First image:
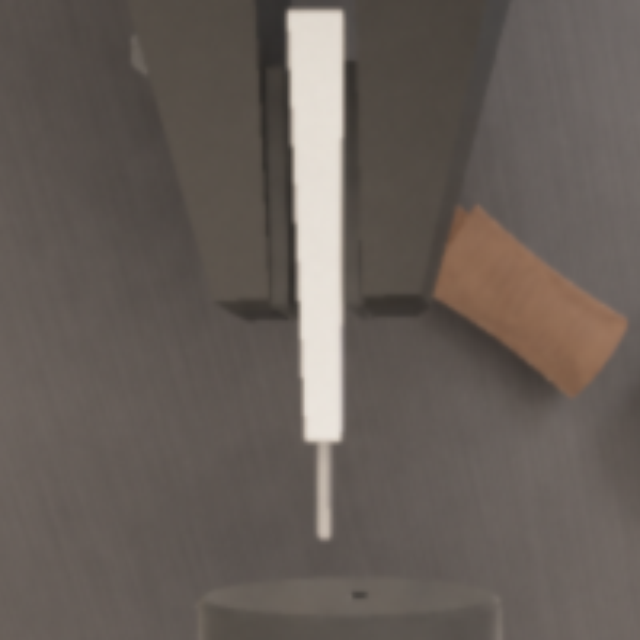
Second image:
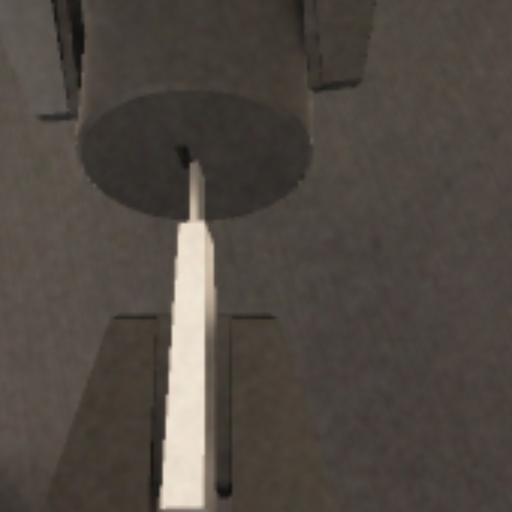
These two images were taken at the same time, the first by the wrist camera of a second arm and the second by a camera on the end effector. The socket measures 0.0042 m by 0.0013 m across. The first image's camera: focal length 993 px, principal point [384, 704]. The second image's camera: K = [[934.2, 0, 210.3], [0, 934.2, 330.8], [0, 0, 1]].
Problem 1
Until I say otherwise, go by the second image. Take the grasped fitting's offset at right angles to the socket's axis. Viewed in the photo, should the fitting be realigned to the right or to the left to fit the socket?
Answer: Left
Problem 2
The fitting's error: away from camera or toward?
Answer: Toward the camera.
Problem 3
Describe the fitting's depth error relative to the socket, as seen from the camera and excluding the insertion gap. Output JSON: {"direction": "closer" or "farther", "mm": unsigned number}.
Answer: {"direction": "closer", "mm": 5.2}
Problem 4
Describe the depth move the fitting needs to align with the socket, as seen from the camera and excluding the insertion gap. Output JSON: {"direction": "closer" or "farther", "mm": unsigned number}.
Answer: {"direction": "farther", "mm": 5.2}
